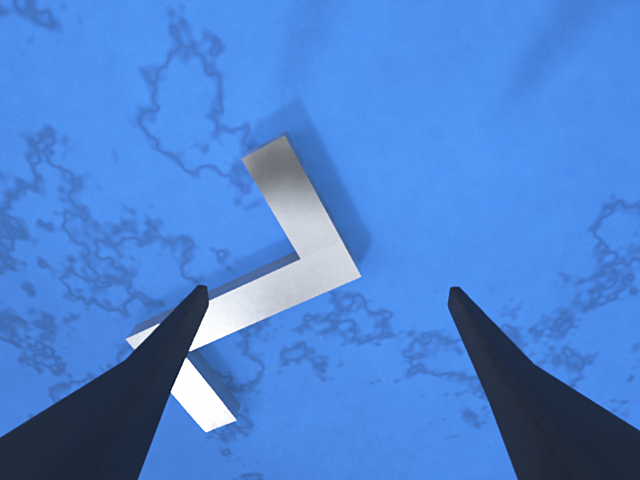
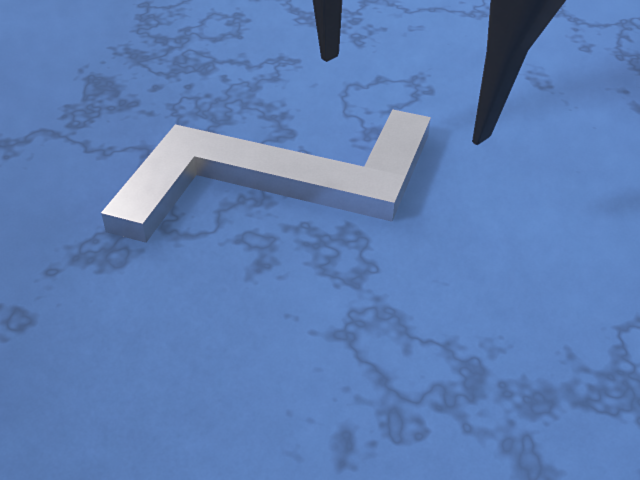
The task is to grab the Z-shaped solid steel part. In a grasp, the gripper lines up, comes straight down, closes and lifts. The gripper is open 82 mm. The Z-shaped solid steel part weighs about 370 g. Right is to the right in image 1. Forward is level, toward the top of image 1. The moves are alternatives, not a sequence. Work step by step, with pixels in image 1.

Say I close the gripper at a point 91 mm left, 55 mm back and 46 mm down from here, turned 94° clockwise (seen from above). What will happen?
Open fingertips: [153, 400] and [135, 265]
Their height above the table: 6 mm
Way in: clear.
The fingers overlap it by 6 mm from their tips.
They meet a corner or a slope.
That's too steep for friction to hold.
Answer: It slips out as the fingers close.

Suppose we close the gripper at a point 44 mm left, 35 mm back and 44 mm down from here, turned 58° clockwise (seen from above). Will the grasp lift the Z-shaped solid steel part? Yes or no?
Open fingertips: [179, 240] and [283, 366]
Their height above the table: 8 mm
Way in: clear.
The fingers overlap it by 4 mm from their tips.
Width at the pads: 20 mm
Once gripped, the pads press on it head-on.
Weight: about 370 g
Center of mass: [240, 302], 4 mm horizontally from the middle of where it's gripped
The pads can hold that.
Answer: Yes
